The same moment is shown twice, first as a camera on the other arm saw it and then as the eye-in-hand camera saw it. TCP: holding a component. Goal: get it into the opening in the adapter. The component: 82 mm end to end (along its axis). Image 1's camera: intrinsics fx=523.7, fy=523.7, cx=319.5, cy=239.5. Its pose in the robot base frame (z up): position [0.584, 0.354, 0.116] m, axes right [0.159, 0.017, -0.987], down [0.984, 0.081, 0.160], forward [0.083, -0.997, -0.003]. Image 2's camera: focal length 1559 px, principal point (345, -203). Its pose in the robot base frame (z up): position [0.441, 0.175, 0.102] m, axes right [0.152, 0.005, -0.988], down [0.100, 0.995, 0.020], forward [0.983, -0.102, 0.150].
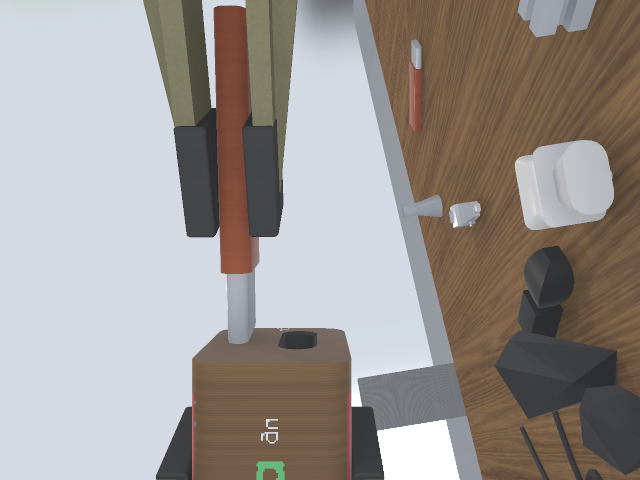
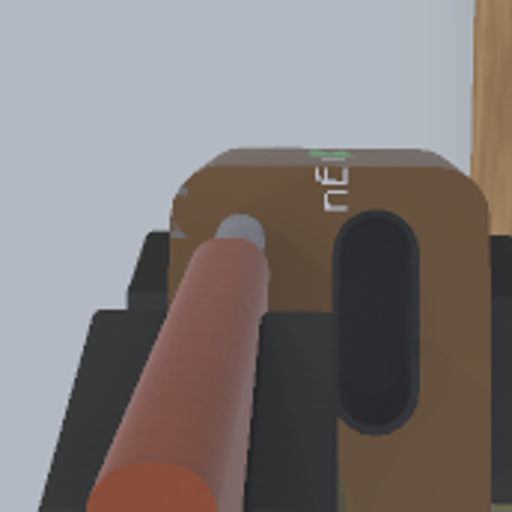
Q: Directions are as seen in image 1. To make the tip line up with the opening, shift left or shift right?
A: Right
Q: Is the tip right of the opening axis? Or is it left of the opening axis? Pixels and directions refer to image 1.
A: Left
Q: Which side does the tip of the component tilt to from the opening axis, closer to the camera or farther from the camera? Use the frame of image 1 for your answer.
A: Farther
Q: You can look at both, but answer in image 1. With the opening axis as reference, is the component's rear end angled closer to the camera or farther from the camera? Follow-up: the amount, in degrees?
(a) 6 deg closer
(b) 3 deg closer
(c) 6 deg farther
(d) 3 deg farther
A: a
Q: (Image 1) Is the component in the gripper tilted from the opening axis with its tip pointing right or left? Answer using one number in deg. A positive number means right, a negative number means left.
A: 1
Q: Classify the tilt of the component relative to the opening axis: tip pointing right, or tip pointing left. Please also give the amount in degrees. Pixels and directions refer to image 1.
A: Right, 1 deg
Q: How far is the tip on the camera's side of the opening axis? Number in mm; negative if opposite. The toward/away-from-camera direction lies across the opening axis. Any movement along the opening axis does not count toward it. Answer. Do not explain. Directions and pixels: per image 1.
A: -3.5
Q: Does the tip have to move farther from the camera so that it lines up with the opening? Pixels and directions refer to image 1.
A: No
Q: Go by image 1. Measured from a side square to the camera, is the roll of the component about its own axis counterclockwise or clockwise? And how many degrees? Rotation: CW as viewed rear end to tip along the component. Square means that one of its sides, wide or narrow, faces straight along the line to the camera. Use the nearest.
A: Clockwise, 9 deg
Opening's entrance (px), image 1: (298, 339)
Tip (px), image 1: (242, 333)
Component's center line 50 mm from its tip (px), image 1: (238, 147)
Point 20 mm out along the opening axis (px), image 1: (298, 265)
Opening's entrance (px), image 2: (375, 321)
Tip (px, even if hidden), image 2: (239, 302)
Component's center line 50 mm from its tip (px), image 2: (198, 460)
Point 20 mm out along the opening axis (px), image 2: (381, 352)
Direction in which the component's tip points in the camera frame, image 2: [0.00, 0.07, 1.00]
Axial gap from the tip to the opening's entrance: 1.3 mm
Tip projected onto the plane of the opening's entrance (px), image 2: (240, 301)
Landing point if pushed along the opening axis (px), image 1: (242, 337)
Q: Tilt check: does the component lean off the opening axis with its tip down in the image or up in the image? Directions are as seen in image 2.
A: Up
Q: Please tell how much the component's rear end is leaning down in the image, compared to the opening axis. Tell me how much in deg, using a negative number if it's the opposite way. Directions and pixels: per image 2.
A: 6
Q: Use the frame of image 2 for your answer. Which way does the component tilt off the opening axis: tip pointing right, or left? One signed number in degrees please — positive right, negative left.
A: 0
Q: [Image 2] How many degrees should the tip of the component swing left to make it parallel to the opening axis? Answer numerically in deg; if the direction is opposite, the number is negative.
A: 0
